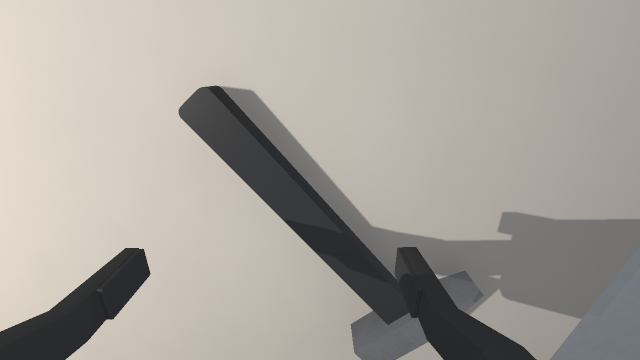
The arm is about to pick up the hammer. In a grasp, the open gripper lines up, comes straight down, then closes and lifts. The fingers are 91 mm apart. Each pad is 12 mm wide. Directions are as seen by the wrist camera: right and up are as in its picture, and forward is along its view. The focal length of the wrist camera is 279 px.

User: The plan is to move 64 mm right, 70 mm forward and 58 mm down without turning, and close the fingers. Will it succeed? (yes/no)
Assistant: yes

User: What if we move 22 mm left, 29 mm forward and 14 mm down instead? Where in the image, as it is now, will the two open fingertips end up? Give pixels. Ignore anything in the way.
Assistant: [140, 273] and [333, 272]

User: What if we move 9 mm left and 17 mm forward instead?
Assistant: [151, 249] and [363, 248]

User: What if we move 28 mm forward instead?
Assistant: [185, 243] and [379, 242]
